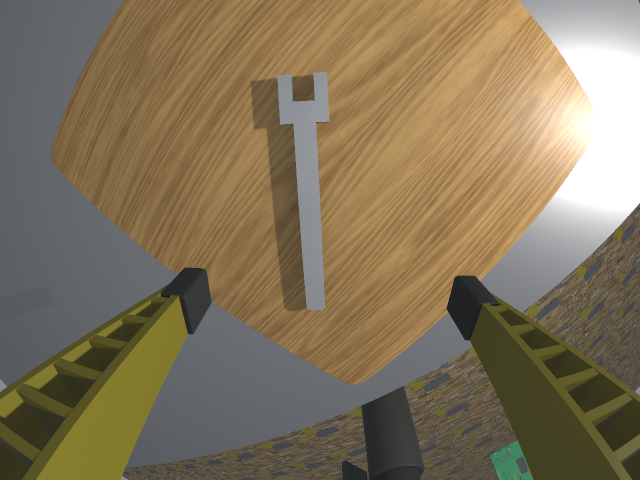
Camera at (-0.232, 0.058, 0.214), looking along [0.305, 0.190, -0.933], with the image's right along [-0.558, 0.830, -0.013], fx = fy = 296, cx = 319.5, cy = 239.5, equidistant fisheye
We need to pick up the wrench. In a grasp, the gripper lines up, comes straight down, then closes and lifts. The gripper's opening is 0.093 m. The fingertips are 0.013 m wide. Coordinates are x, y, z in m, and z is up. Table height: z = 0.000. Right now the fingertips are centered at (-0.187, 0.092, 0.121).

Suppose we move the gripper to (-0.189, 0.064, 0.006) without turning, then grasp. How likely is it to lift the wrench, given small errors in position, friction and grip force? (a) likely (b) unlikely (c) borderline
c
